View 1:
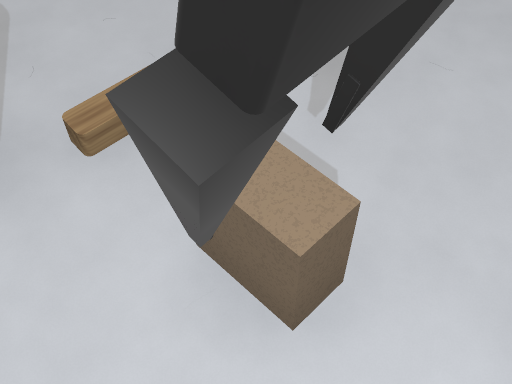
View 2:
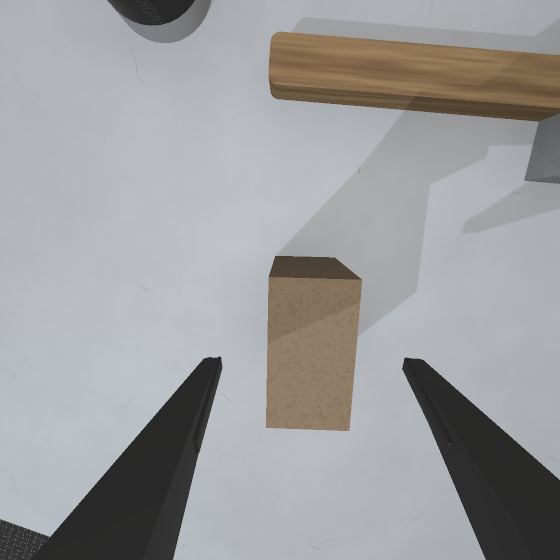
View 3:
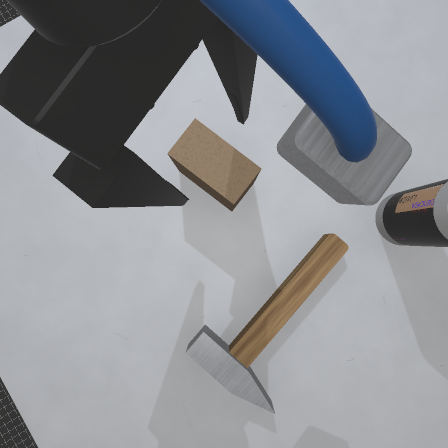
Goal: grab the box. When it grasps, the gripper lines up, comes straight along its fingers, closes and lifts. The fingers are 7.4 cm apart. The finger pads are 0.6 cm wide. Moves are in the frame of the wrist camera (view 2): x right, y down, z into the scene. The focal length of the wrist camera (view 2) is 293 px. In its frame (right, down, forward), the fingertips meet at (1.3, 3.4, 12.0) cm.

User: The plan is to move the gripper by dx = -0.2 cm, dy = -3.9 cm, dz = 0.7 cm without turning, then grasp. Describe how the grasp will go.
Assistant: It's held firmly, and lifts cleanly.

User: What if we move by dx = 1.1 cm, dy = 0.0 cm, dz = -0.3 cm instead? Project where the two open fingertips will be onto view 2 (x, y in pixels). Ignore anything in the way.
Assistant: (246, 364) and (432, 365)

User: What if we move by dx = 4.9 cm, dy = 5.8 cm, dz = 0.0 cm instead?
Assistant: (341, 503) and (524, 506)
